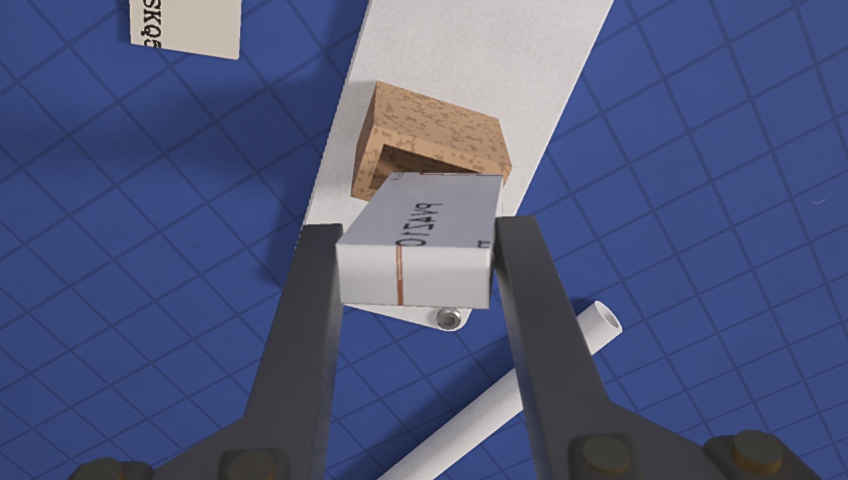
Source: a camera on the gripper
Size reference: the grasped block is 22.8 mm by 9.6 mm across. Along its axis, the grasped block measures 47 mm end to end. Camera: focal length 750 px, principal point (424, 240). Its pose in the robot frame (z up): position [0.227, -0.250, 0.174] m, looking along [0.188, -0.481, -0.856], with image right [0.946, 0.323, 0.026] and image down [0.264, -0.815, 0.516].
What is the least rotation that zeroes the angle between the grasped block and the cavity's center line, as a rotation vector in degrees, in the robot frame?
[9, 13, 0]
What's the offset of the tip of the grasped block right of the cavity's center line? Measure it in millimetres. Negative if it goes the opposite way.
+3.2
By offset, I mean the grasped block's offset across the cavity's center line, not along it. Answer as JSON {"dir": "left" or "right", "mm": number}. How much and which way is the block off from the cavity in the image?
{"dir": "right", "mm": 3.2}
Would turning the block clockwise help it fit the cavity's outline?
Yes.
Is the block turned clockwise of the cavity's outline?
No.
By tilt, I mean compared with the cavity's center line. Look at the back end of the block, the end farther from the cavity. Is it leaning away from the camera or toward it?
Toward it
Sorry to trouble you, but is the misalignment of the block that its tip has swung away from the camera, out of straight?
Yes
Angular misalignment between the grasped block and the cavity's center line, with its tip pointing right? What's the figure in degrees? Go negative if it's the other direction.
+8
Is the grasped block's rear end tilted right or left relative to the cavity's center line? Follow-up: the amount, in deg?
left, 8°
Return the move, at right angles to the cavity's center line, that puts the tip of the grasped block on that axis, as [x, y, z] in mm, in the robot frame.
[-3.4, -0.2, 0.0]
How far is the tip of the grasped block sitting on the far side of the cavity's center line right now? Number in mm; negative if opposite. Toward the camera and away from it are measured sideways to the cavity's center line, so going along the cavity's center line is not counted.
+1.2
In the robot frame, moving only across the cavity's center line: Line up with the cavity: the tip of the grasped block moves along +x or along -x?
-x
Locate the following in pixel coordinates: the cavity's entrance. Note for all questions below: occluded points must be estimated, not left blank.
(430, 182)
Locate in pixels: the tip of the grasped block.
(447, 195)
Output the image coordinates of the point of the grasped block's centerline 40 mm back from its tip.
(418, 262)
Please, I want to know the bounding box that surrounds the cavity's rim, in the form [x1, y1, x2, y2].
[368, 143, 493, 218]
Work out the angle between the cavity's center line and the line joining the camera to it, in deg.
27°
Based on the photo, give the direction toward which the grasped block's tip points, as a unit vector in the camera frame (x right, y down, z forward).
[0.14, -0.32, 0.94]
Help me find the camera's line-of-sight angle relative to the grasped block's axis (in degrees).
16°
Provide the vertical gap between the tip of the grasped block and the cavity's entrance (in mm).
4.3 mm
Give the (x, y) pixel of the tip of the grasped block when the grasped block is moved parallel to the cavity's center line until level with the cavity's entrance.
(446, 185)
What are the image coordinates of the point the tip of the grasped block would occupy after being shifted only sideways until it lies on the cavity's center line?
(431, 191)
